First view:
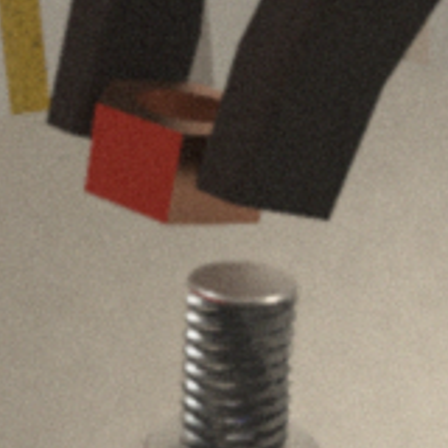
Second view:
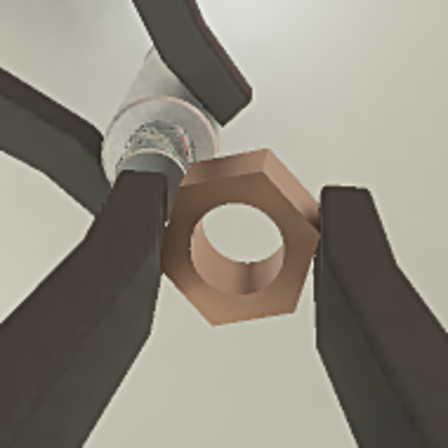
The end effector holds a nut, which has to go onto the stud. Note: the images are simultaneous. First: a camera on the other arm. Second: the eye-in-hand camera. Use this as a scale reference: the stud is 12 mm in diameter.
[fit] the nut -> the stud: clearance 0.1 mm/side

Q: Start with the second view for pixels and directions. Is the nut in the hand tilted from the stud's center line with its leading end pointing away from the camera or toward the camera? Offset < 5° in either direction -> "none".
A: none
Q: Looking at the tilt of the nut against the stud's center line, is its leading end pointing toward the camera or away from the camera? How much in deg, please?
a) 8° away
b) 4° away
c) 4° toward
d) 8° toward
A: c
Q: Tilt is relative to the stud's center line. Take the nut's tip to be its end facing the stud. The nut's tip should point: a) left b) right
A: a
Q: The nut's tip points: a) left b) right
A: b
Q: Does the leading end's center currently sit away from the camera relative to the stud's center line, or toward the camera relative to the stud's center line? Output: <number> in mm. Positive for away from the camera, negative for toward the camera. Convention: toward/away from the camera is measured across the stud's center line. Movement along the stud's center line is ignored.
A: 1.3
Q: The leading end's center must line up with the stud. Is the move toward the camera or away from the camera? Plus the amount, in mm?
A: 1.3 mm toward
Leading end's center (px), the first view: (175, 192)
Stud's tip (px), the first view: (242, 279)
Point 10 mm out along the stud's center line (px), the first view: (248, 186)
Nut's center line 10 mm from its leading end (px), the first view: (190, 108)
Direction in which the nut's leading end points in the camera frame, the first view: [-0.17, 0.94, 0.28]
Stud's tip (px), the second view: (150, 188)
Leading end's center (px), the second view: (245, 220)
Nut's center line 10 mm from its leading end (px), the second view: (237, 249)
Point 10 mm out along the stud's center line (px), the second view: (144, 210)
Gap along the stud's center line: 5.5 mm
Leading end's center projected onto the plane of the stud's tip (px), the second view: (244, 207)
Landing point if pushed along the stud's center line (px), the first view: (173, 239)
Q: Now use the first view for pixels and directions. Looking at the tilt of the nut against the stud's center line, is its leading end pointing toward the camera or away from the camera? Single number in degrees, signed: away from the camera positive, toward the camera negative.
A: 3
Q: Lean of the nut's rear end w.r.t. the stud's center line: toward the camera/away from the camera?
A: Toward
